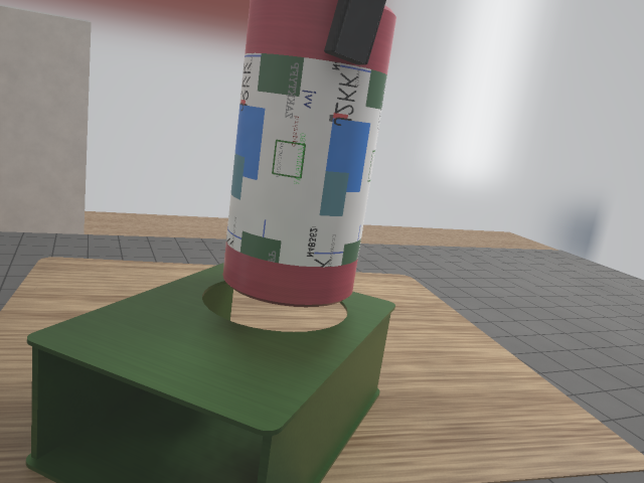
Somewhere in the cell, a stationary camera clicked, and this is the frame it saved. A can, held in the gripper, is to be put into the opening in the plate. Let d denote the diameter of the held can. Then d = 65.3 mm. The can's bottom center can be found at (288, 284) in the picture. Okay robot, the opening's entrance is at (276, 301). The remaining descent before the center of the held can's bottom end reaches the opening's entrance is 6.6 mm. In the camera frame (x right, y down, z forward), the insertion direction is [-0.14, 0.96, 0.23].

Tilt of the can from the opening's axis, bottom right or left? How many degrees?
0 degrees
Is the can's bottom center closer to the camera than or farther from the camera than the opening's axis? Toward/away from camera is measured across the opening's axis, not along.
farther
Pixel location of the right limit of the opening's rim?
(347, 309)
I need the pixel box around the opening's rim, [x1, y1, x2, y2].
[202, 277, 347, 331]
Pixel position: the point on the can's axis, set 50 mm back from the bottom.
(300, 186)
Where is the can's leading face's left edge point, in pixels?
(227, 276)
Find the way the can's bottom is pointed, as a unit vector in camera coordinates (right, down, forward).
[-0.14, 0.96, 0.23]
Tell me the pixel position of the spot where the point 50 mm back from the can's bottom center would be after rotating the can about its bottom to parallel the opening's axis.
(300, 186)
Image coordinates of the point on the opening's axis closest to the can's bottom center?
(277, 288)
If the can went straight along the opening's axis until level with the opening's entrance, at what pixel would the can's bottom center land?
(286, 296)
